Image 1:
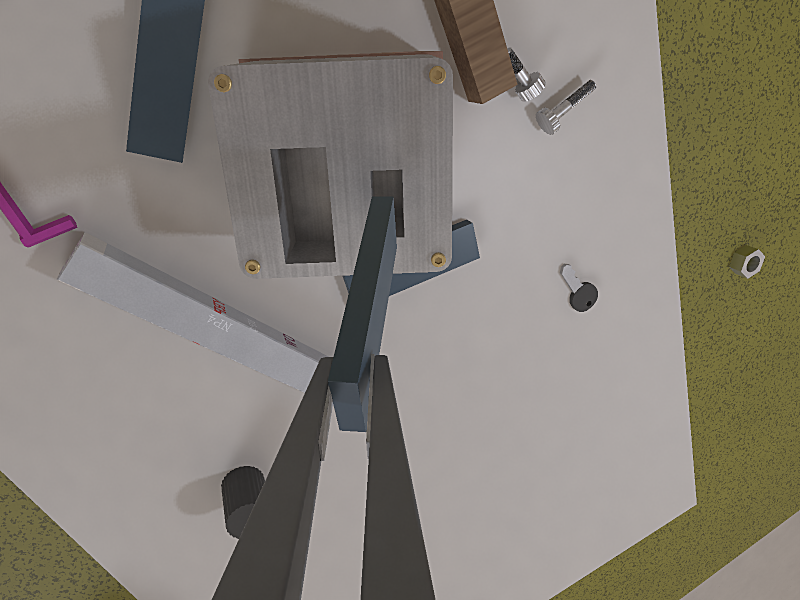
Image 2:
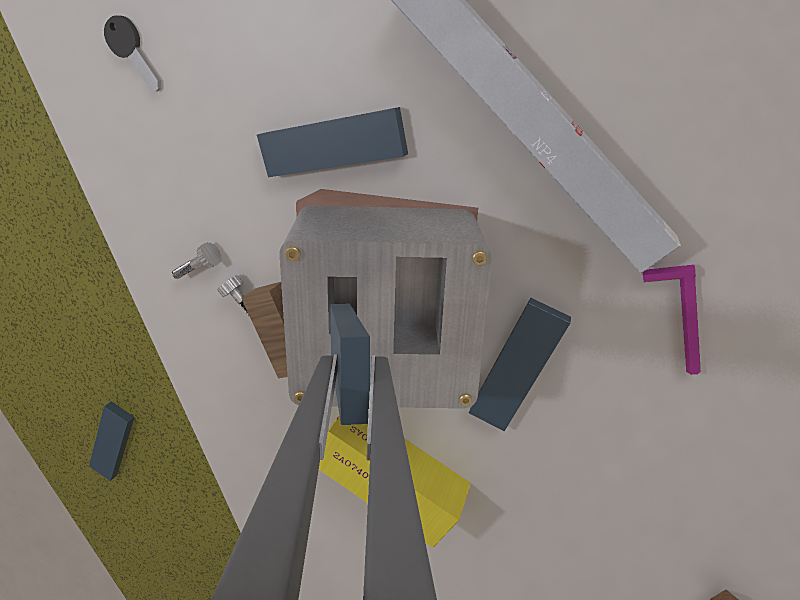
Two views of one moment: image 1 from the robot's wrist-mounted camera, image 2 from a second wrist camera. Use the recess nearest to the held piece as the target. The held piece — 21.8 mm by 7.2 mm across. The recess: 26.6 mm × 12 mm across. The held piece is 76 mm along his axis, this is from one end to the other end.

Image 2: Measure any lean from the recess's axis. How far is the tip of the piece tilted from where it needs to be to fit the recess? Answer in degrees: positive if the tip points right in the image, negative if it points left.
-4°
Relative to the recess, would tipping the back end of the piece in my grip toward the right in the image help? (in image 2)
No
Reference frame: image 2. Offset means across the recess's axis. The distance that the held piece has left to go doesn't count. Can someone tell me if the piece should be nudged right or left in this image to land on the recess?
It should be nudged left.
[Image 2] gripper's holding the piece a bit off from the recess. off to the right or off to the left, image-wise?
to the right
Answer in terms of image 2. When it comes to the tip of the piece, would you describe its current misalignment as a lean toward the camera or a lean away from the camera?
Away
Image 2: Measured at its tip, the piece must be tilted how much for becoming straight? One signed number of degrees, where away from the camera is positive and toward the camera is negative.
-21°
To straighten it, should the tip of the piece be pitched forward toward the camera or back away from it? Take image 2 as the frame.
The tip should be pitched forward toward the camera.
